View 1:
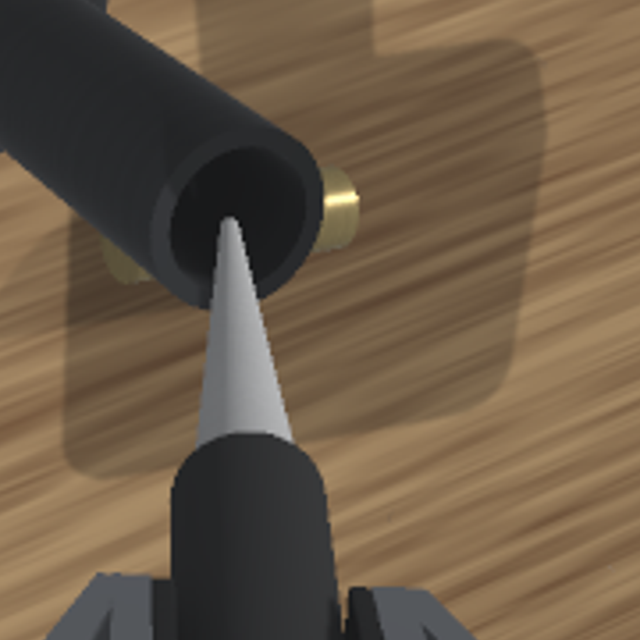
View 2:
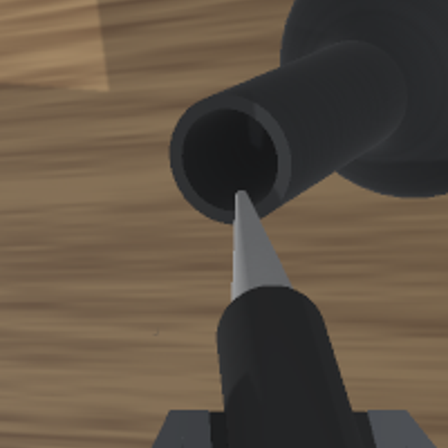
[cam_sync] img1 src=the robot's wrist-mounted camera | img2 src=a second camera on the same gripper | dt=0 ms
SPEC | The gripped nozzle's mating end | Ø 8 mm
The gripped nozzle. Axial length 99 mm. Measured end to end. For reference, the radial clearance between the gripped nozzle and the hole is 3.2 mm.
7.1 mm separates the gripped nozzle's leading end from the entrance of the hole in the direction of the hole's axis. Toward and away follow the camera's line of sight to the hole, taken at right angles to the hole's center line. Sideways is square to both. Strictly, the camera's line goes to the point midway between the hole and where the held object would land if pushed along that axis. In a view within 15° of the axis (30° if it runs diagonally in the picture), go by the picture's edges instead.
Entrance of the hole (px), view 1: [238, 220]
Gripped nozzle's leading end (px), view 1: [229, 226]
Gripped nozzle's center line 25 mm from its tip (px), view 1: [237, 341]
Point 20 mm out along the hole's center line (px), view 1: [348, 302]
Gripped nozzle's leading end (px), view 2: [241, 196]
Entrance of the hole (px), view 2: [229, 160]
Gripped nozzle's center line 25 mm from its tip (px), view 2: [253, 253]
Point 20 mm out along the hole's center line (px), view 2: [165, 193]
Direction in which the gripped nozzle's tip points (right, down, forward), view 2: [0.00, -0.27, 0.96]
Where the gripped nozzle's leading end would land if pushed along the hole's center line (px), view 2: [262, 184]
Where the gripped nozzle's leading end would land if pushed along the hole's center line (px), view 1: [193, 198]

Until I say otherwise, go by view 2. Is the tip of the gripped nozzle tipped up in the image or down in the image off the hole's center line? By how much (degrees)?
14° up

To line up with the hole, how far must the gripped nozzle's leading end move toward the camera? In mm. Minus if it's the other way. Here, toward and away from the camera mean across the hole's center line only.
-2.6

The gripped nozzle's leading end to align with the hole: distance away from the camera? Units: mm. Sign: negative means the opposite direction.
2.6

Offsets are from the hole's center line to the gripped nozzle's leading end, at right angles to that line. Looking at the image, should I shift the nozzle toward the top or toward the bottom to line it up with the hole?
Shift it toward the top of the image.

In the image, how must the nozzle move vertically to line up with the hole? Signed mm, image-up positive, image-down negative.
+5.0 mm

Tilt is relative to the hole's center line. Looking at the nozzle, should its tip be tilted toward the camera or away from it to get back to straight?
toward

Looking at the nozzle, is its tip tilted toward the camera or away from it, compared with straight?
away

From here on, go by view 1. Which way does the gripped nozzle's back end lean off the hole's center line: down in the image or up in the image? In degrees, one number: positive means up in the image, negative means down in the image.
-16

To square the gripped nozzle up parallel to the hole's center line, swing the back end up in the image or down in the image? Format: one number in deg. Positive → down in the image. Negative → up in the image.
-16
